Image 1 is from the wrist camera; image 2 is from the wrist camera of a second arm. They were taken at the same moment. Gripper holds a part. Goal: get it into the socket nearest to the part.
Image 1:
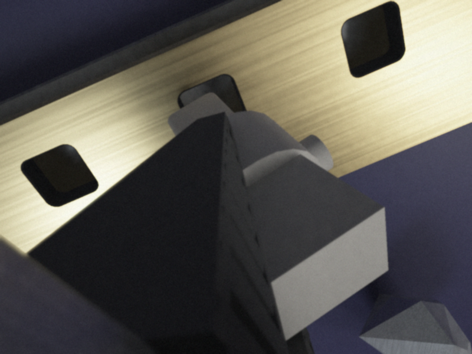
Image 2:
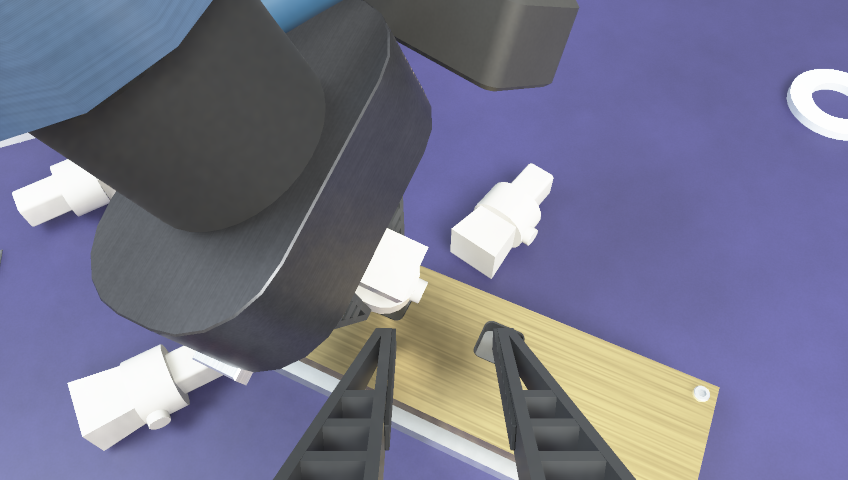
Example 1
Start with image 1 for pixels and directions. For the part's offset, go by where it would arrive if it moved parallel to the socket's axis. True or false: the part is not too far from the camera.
False

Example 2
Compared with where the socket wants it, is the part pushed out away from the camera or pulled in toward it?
Pushed out

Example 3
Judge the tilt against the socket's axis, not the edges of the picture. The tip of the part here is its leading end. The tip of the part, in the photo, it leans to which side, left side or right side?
left

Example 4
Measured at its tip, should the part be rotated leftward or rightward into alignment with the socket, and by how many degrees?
Rightward, 15°

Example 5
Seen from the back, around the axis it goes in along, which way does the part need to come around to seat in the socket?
Clockwise

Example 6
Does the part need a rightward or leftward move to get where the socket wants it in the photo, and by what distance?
Rightward, 5 mm

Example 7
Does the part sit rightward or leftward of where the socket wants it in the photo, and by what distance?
Leftward, 5 mm

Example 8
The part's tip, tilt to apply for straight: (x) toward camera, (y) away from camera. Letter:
y

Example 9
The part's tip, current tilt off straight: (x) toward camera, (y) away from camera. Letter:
x
